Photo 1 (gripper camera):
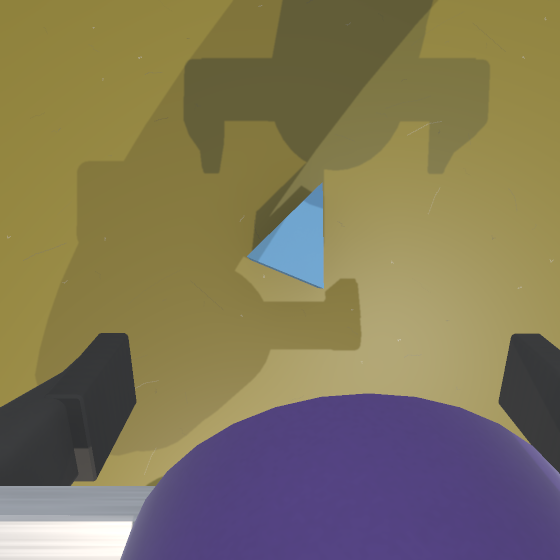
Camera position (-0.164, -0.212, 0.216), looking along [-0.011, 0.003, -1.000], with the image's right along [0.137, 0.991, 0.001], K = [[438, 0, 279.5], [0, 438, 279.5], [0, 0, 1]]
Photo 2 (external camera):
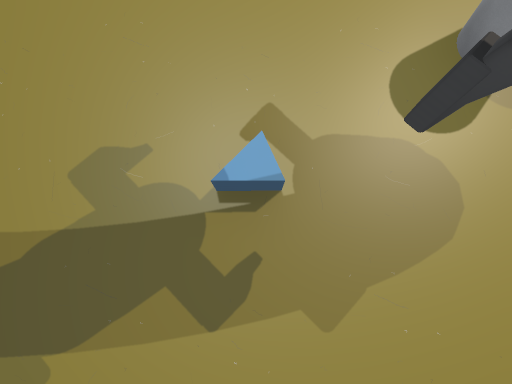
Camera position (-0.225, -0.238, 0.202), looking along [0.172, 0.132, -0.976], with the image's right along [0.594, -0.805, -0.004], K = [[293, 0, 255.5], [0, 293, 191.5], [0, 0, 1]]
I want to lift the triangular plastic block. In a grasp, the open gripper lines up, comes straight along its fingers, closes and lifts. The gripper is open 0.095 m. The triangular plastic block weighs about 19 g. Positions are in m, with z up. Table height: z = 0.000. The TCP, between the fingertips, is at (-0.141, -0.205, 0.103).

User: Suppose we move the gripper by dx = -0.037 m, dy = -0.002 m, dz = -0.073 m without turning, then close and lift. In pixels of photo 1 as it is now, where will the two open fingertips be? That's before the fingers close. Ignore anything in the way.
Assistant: (174, 250) and (399, 250)

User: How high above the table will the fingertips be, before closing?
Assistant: 0.031 m

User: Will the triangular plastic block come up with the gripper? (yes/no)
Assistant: no

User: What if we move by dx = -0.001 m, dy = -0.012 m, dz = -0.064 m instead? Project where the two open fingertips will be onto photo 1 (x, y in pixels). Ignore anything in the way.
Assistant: (157, 339) and (393, 339)
